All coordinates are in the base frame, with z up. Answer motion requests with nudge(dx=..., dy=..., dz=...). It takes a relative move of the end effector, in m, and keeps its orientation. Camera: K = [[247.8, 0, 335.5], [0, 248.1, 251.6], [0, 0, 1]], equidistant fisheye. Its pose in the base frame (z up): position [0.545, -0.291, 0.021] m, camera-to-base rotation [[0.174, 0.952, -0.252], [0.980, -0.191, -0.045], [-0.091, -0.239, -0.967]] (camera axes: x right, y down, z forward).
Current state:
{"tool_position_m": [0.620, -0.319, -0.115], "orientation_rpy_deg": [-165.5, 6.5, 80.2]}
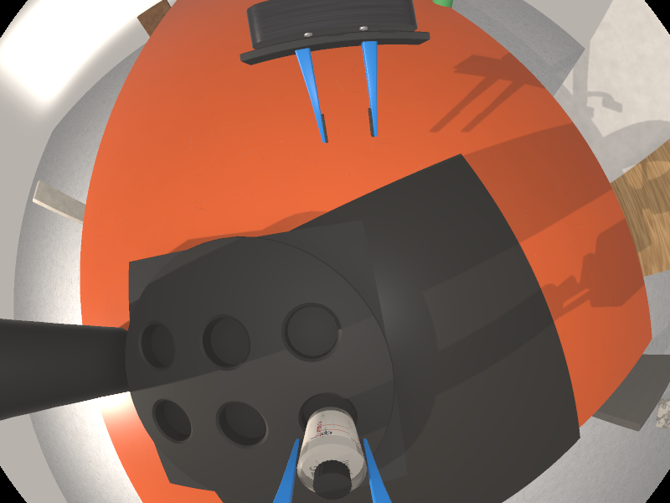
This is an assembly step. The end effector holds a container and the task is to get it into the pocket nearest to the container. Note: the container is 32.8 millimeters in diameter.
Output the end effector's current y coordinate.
-0.319
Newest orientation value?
[-165.5, 6.5, 80.2]
